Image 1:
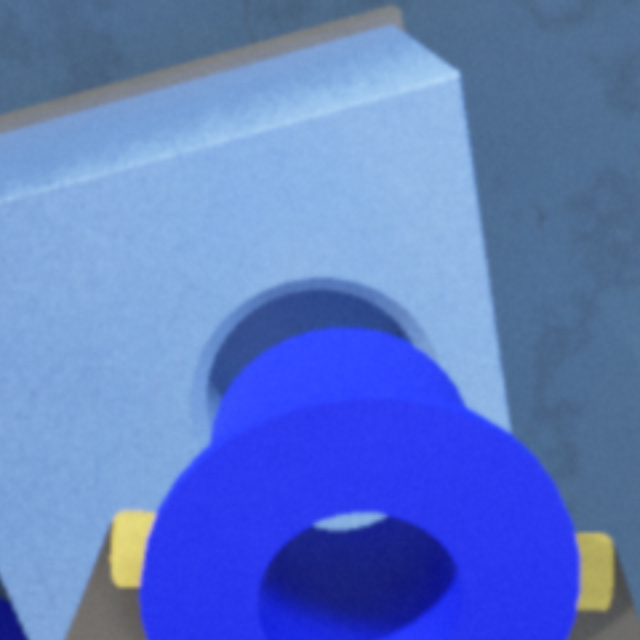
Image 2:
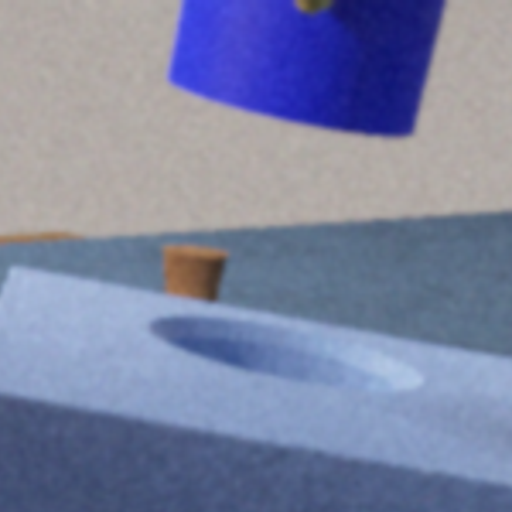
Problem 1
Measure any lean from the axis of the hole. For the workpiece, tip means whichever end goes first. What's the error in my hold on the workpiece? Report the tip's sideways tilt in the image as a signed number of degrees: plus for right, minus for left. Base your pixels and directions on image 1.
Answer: 3°

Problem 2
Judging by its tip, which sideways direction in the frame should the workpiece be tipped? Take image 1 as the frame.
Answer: Left

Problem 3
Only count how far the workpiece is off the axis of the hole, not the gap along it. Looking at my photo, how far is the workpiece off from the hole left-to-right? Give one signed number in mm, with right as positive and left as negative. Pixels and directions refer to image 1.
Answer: +1.3 mm

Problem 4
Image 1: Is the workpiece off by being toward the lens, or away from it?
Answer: Toward the lens, 4.7 mm.

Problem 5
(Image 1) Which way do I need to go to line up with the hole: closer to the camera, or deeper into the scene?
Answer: Deeper into the scene.

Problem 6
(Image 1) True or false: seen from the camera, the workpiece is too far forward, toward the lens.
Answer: True
